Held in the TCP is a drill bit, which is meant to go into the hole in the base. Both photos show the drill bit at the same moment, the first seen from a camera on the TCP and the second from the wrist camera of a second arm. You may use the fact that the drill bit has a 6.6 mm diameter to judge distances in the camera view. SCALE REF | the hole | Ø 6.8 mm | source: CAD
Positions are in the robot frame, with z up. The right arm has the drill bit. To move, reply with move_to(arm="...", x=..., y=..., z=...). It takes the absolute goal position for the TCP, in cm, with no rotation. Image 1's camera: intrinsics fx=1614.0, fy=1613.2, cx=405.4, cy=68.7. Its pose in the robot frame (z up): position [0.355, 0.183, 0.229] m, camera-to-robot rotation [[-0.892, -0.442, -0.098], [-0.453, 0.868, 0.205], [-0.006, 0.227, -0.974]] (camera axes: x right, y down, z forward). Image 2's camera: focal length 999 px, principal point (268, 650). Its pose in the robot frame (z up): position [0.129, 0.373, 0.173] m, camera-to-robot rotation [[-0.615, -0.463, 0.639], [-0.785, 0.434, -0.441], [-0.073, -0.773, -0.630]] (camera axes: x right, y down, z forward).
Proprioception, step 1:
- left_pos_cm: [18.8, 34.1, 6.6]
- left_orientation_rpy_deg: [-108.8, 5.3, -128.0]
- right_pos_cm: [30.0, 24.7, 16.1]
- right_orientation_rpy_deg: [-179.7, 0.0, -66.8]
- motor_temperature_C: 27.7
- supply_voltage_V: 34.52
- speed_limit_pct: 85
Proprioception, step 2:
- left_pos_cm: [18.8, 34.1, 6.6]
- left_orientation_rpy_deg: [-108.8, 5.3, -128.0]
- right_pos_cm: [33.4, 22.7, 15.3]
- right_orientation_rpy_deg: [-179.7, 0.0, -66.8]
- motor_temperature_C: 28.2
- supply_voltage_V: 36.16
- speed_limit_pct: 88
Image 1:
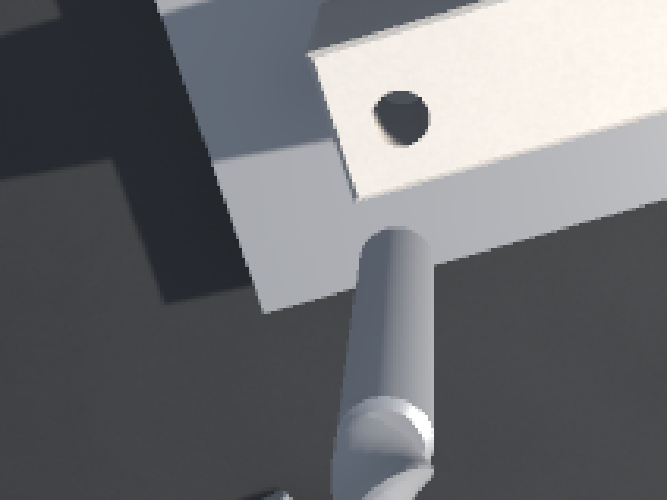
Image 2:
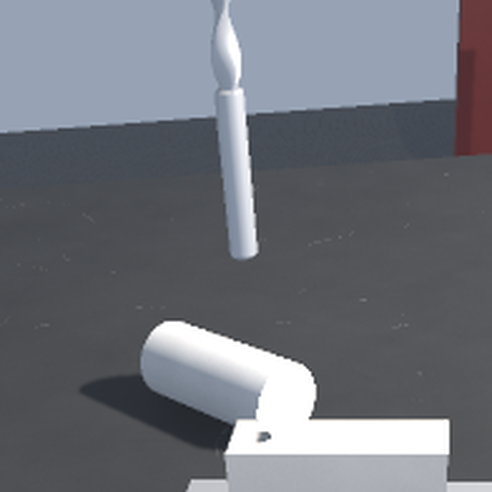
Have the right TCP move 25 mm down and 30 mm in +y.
move_to(arm="right", x=33.4, y=25.7, z=12.8)
